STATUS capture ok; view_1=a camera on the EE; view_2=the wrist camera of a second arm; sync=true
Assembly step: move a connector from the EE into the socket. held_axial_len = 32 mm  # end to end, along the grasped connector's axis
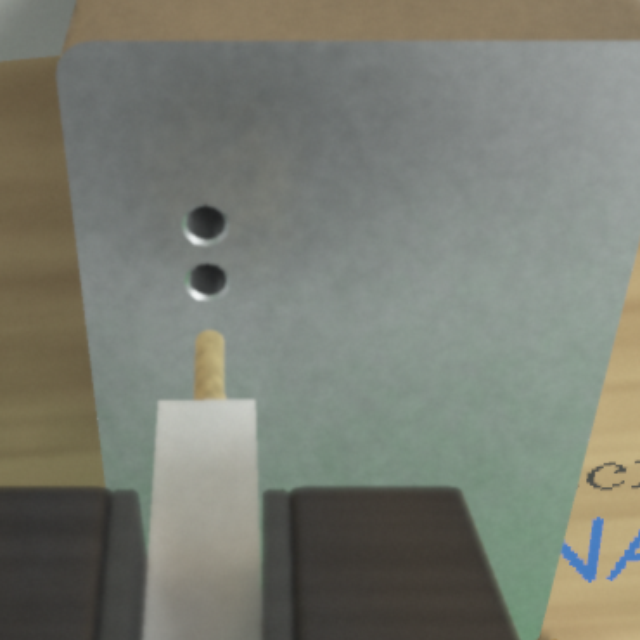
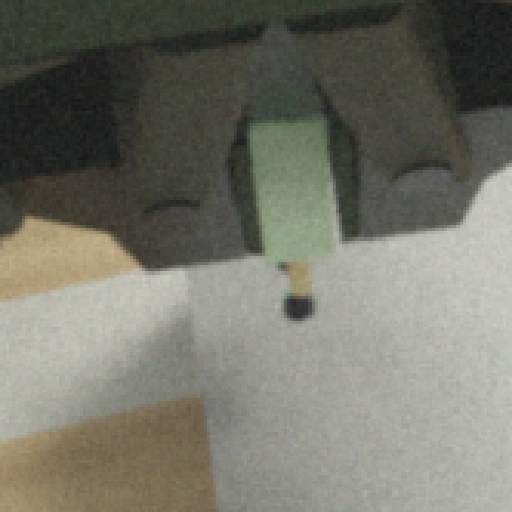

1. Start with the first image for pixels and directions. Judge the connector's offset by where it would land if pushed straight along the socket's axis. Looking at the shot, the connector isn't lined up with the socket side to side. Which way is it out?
Right
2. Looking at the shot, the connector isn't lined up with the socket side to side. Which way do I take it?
Left
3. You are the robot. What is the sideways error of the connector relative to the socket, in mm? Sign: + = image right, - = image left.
+0.8 mm
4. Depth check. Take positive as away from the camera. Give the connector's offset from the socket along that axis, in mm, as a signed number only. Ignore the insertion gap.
+3.5
